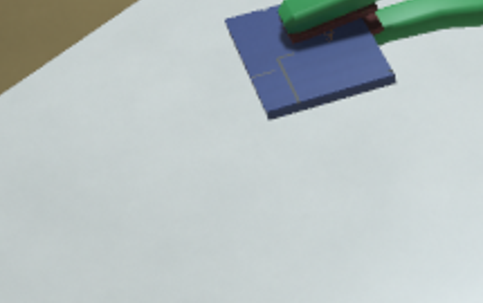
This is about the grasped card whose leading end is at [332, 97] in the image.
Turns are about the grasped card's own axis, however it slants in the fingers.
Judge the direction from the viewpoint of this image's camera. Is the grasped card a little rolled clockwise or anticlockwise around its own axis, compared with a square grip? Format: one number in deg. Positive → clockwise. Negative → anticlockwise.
6

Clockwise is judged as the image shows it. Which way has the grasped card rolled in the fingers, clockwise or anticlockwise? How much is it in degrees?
Clockwise, 6°

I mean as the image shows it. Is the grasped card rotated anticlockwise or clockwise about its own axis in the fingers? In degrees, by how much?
Clockwise, 6°

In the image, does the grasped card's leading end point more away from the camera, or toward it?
Toward
